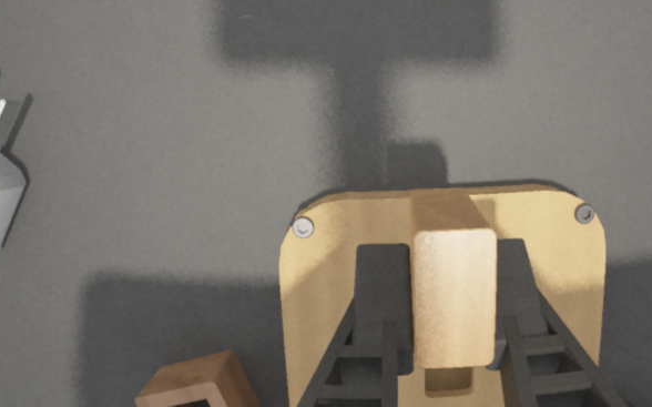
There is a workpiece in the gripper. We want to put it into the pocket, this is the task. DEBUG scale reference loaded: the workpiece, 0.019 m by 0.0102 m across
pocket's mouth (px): (449, 358)
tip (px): (438, 240)
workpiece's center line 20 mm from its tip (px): (448, 275)
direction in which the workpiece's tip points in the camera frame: [0.03, 0.04, 1.00]
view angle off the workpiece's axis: 15 degrees
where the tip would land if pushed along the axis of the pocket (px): (430, 224)
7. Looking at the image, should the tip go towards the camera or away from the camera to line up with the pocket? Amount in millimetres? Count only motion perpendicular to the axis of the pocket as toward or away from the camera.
30.3 mm away
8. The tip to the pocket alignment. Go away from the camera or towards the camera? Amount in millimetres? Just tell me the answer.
30.3 mm away
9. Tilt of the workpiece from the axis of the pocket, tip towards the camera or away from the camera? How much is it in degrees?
0 degrees
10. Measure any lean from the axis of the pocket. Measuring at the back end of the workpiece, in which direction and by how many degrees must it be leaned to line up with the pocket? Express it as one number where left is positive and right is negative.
-3°
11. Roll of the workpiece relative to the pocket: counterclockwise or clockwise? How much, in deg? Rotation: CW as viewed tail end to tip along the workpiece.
0 degrees
